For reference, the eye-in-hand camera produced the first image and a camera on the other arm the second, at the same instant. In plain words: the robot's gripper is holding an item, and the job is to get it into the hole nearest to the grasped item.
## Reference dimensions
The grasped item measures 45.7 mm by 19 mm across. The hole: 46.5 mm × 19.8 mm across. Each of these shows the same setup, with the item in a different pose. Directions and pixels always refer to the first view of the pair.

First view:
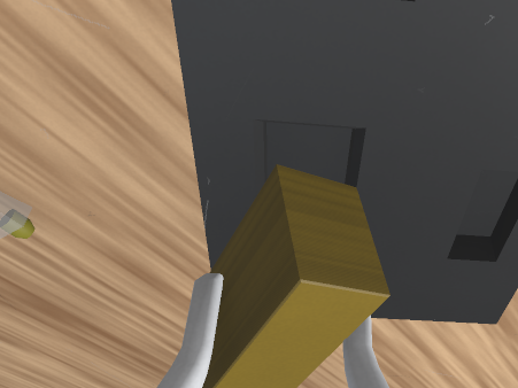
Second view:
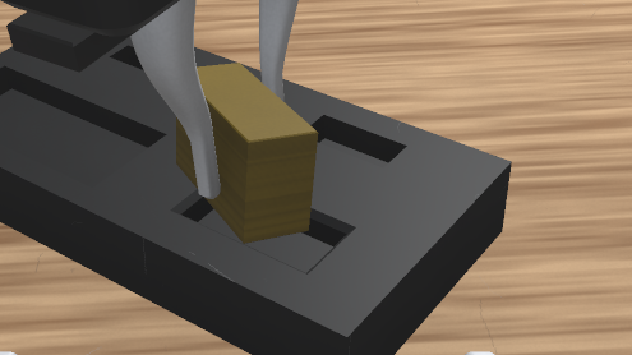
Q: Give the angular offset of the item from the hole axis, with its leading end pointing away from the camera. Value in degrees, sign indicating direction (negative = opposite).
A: -1
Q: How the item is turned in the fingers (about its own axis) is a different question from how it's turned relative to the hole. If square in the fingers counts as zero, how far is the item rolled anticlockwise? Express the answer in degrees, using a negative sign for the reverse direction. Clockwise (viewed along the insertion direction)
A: -31
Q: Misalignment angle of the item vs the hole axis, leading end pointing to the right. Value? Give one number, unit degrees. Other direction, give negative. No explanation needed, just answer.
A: -12
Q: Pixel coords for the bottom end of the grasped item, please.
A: (269, 244)
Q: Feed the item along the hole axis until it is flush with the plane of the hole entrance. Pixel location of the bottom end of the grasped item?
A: (273, 204)

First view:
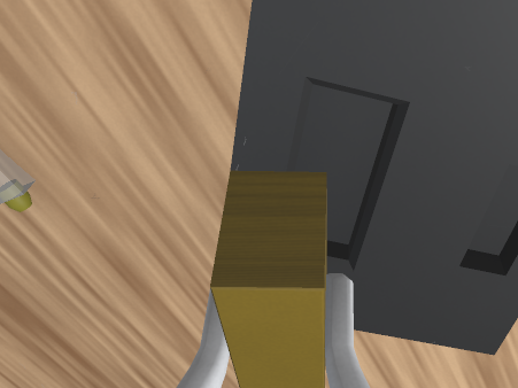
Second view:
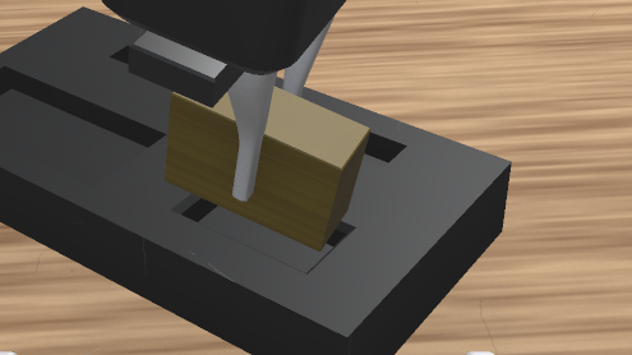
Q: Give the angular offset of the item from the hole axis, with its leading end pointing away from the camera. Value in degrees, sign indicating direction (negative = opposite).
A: -14
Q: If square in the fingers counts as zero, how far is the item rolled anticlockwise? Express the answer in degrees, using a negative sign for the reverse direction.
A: -1
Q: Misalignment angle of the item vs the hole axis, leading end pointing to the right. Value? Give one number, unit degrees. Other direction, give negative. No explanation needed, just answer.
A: -2
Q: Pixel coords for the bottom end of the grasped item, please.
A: (285, 244)
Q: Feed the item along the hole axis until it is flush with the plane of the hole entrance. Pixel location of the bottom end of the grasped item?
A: (291, 203)

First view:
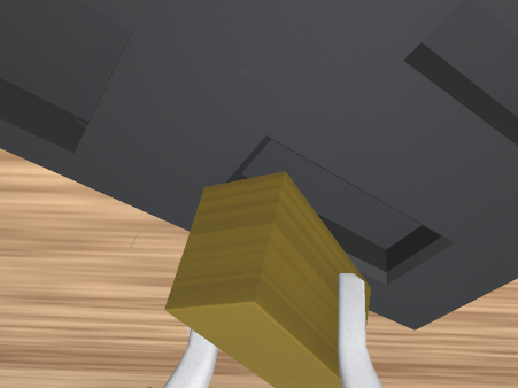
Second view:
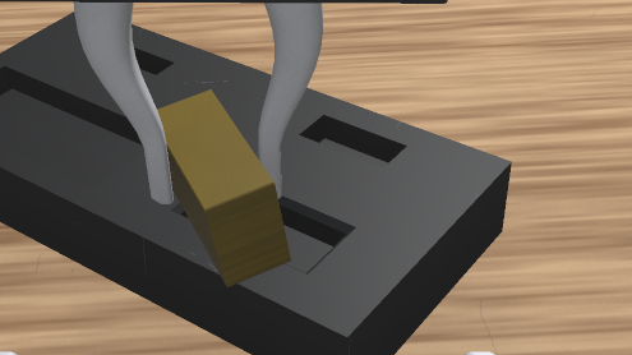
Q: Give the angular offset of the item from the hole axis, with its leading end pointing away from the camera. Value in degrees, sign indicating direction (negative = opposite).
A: -4
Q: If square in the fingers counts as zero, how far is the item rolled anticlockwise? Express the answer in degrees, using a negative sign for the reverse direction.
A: +24
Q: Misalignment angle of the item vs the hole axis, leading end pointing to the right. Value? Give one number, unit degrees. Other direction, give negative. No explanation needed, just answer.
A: +4
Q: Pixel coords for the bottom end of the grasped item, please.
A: (297, 241)
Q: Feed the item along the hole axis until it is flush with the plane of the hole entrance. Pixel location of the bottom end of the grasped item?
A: (298, 233)

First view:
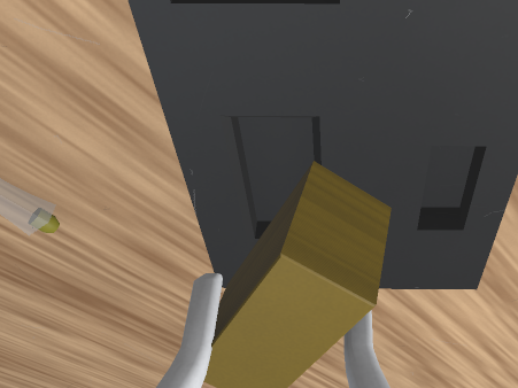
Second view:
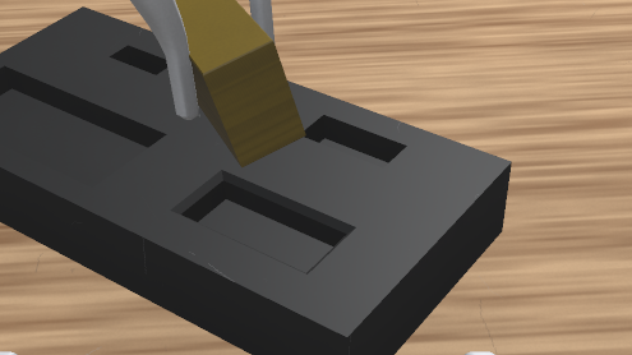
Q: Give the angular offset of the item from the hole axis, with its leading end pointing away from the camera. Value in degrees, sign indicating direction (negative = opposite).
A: +9
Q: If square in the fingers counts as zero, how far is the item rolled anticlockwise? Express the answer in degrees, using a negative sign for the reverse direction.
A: -31
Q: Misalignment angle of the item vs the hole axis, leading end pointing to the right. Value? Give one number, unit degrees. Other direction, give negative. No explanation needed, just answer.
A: +10
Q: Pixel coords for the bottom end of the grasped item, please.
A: (301, 248)
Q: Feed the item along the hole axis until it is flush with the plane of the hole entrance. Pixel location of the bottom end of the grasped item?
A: (307, 166)
